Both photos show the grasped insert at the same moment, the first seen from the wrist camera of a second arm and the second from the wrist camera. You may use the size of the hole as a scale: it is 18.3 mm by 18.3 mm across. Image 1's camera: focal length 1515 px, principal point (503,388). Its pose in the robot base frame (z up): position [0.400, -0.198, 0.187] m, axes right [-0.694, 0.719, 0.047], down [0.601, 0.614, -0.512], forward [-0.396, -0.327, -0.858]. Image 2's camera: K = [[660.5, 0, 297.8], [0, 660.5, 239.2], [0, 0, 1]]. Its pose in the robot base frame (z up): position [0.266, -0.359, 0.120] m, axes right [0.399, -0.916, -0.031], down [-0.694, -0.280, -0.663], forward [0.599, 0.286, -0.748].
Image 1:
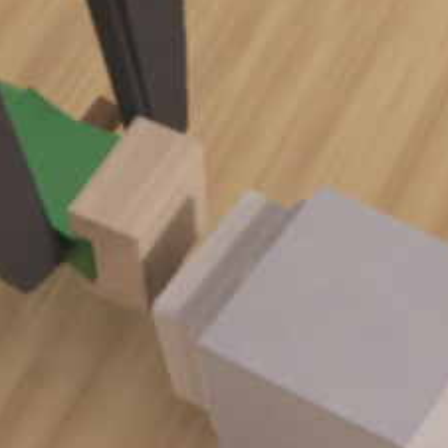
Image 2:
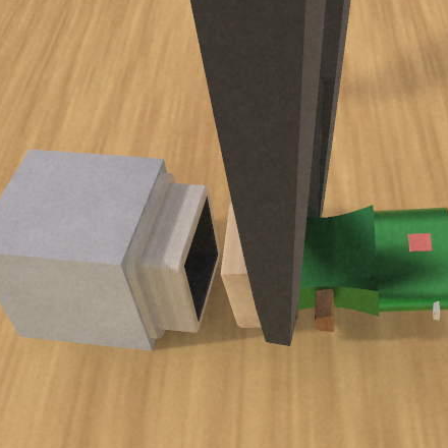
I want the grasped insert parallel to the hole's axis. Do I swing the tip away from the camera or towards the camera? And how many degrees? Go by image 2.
0 degrees
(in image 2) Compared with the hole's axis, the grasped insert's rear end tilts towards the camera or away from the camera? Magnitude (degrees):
0 degrees
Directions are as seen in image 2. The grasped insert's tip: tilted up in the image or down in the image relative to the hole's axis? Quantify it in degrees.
down, 7 degrees
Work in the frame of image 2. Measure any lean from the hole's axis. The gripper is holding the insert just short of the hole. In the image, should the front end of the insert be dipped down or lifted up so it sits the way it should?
up
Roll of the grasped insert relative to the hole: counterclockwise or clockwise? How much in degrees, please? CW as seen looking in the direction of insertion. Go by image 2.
counterclockwise, 2 degrees
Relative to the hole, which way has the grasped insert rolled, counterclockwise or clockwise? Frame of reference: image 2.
counterclockwise
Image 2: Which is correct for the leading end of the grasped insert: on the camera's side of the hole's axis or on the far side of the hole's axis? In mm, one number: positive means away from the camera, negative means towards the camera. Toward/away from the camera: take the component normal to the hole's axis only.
-6
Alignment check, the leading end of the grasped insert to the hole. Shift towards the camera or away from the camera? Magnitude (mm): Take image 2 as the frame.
away, 6 mm
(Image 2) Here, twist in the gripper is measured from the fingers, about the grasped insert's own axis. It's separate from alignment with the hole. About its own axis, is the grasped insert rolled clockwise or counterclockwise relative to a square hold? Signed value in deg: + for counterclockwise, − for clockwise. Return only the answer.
+3
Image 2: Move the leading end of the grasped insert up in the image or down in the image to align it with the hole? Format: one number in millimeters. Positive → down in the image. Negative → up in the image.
-1
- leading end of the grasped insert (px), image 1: (175,231)
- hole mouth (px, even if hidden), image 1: (210,292)
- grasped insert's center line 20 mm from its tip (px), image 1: (44,176)
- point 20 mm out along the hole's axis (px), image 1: (89,233)
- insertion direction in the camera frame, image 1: [0.88, 0.43, -0.21]
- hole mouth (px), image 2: (202,259)
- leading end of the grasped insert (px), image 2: (233,264)
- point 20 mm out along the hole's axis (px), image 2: (297,268)
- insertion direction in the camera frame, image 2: [-0.99, -0.08, 0.11]
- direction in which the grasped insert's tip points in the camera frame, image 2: [-0.99, 0.04, 0.10]
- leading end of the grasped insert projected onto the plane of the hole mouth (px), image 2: (195,261)
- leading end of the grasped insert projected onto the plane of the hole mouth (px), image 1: (223,254)
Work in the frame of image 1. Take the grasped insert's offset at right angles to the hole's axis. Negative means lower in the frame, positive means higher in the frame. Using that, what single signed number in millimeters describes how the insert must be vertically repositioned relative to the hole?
-5 mm
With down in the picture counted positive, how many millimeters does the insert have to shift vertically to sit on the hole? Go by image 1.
5 mm
